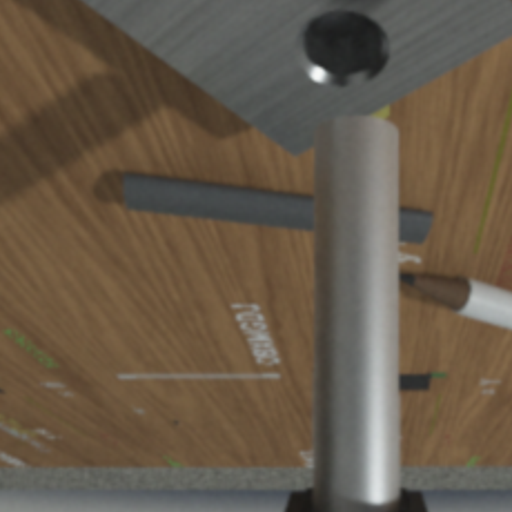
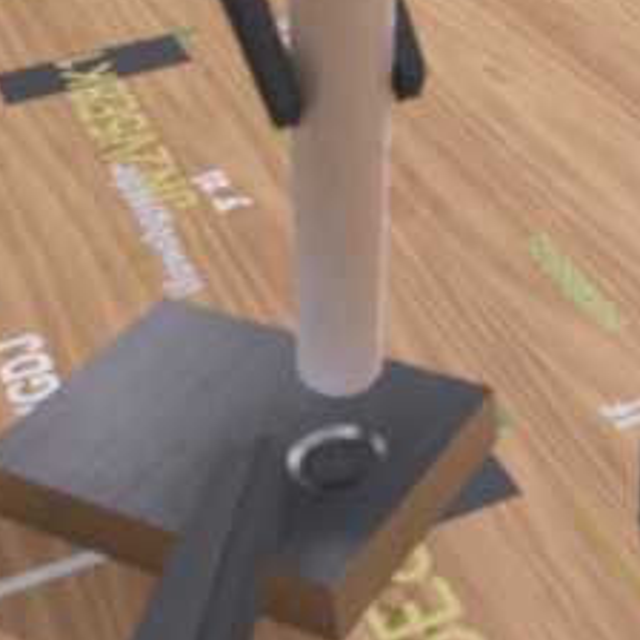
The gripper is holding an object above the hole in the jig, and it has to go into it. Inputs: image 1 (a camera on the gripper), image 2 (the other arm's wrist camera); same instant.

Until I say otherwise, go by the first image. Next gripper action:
Tilt the object's tail end 17° toward the camera, pivoting on its tip. Shift the object 2.7 mm left and 0.9 mm away from the camera. Then slide it straight in.

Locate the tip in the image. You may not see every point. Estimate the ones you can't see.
[356, 133]

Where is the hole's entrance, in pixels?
[342, 50]

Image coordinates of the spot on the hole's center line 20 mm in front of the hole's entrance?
[341, 136]

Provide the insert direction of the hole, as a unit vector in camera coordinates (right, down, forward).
[0.01, -0.94, 0.35]

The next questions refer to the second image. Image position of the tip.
[339, 362]

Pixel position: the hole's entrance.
[337, 457]

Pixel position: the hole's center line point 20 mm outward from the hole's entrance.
[326, 369]

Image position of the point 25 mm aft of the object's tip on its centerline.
[339, 268]

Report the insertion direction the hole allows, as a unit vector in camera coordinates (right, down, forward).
[0.06, 0.87, 0.50]

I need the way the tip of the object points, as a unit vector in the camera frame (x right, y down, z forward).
[-0.06, 0.70, 0.71]

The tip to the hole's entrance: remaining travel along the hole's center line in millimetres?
20.1 mm

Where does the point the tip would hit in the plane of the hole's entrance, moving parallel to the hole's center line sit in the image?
[350, 450]

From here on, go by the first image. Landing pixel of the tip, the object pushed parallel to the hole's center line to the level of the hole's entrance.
[356, 47]
